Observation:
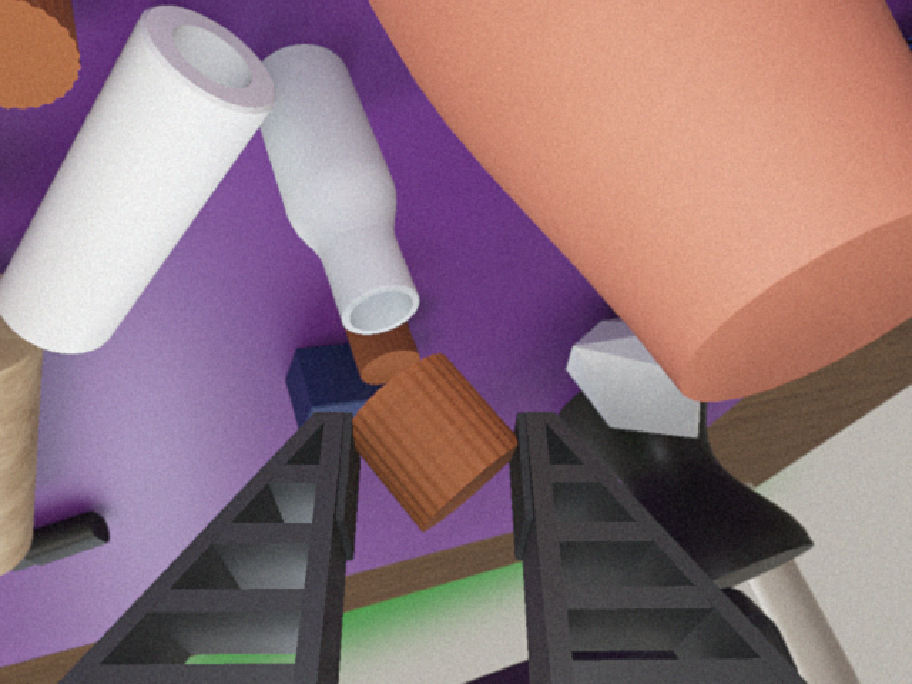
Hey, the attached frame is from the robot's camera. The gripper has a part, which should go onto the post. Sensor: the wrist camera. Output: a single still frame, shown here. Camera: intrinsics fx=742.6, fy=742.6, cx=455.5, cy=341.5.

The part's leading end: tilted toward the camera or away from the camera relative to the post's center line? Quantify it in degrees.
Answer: toward, 10°

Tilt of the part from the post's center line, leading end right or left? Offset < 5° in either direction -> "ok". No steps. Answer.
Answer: left

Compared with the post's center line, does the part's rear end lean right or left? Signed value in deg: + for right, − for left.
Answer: 20

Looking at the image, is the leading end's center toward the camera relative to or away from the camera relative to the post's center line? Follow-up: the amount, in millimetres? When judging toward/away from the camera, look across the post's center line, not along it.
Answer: toward, 5.8 mm

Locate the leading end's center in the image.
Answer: (396, 396)

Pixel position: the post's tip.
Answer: (381, 311)

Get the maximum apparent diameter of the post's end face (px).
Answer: 80 px

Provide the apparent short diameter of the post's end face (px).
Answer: 42 px

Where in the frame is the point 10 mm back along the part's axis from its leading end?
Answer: (437, 444)

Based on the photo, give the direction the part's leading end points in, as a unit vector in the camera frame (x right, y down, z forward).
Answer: [-0.65, -0.72, 0.25]

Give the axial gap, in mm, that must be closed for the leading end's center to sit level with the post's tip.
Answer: 19.4 mm

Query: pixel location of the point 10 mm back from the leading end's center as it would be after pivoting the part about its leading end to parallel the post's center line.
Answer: (416, 453)

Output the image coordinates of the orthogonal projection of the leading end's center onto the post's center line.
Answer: (415, 406)
